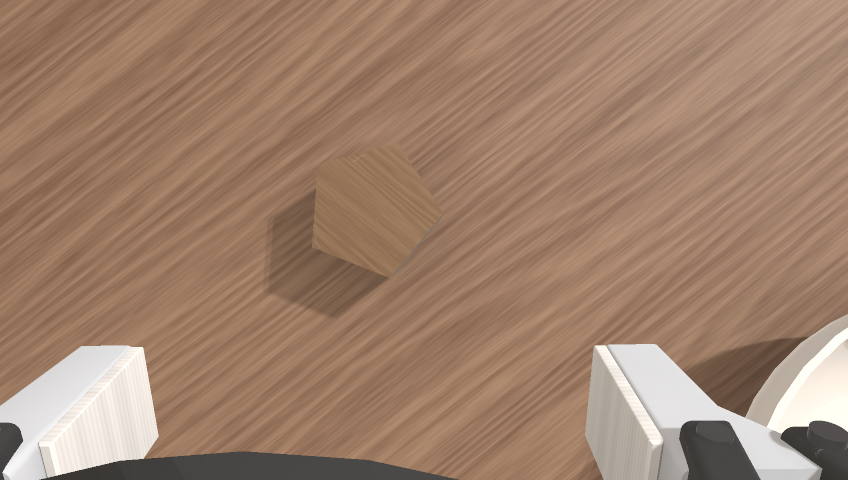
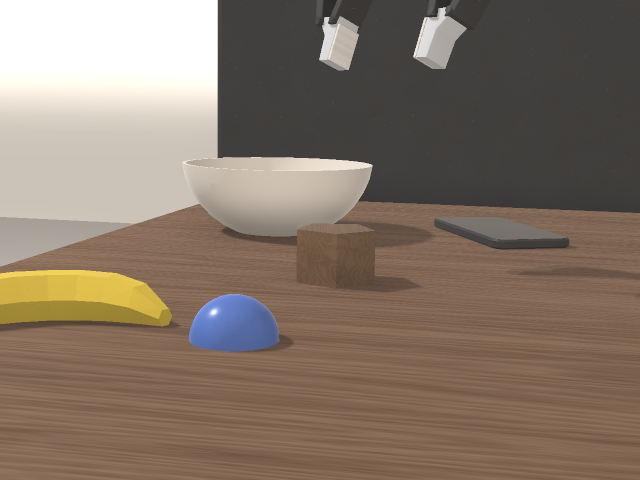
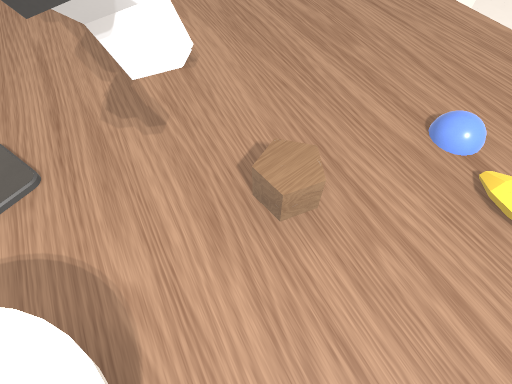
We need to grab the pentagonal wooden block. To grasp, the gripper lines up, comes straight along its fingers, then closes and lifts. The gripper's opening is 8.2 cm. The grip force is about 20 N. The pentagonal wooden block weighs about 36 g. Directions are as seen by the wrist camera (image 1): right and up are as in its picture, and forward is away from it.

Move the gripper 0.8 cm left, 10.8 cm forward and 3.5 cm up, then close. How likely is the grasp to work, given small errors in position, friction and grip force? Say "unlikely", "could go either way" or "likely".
unlikely
